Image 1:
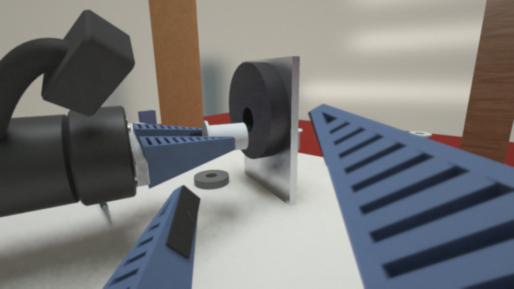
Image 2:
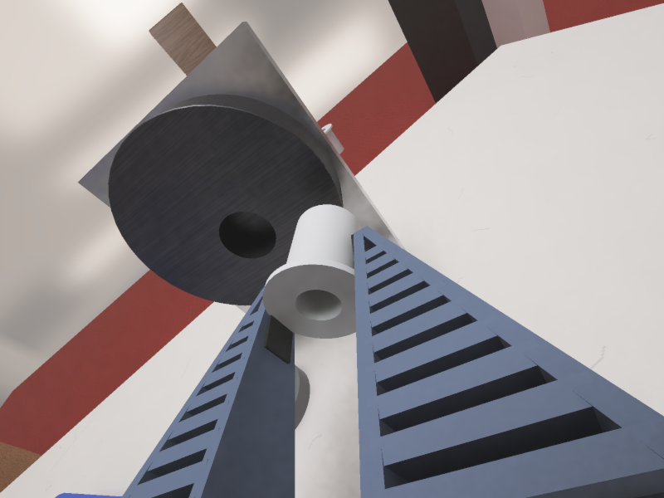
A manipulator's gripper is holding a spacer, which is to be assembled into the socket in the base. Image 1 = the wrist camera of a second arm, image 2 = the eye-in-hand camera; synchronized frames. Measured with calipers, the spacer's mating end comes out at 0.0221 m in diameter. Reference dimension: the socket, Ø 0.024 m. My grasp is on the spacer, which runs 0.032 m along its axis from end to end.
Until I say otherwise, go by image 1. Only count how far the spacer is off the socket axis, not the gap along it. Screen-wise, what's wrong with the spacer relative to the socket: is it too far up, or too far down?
It's too far down on the screen.
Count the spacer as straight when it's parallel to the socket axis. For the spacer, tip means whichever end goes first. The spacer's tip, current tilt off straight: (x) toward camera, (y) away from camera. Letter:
x
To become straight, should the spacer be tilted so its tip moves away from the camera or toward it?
It should be tilted so its tip moves away from the camera.
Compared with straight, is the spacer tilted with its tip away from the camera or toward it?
It's tilted with its tip toward the camera.
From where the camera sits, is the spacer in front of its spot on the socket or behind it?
in front
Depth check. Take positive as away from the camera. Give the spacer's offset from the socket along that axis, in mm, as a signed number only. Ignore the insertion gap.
-34.8
